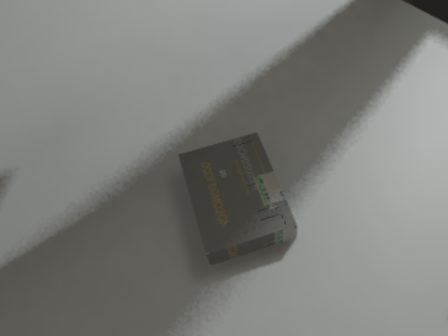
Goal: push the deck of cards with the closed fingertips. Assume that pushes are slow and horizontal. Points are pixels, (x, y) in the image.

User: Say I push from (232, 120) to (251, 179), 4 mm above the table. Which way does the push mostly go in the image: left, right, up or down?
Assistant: down

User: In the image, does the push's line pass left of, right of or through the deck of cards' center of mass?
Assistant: Right of it

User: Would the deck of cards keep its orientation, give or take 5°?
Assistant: No.
